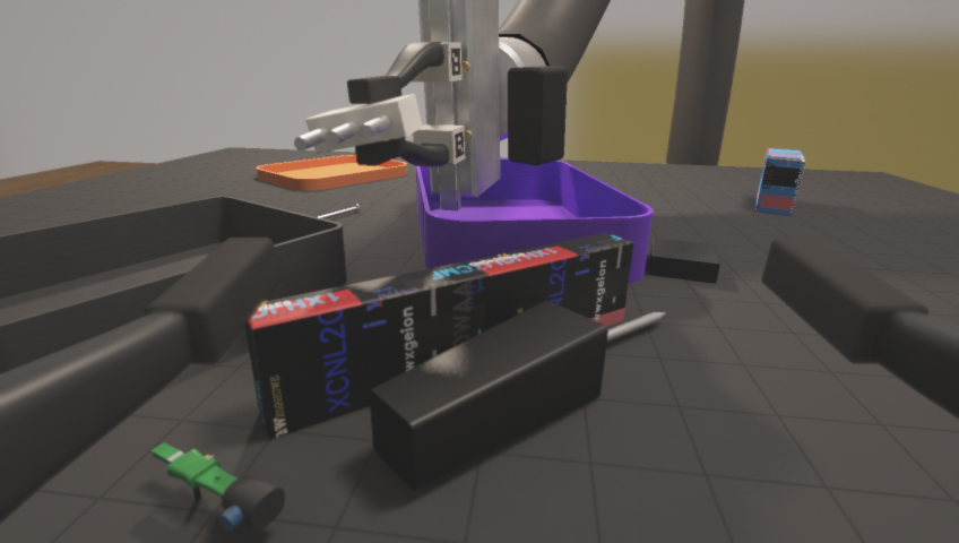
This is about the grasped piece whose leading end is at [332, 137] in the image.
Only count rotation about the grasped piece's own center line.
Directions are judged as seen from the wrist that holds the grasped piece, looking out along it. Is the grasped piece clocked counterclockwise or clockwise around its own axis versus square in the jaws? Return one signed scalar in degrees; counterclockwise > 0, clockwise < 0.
-10
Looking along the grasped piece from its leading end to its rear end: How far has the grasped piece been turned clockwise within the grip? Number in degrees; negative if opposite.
-10
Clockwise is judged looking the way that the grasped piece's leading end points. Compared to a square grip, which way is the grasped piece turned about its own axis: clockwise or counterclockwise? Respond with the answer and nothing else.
clockwise
